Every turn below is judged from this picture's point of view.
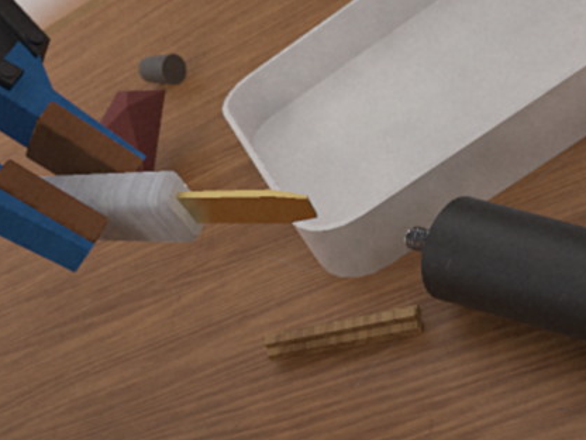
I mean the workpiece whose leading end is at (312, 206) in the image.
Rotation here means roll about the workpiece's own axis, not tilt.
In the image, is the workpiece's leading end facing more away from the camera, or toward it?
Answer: Toward
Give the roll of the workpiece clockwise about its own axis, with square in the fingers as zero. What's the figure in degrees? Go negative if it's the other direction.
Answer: -8
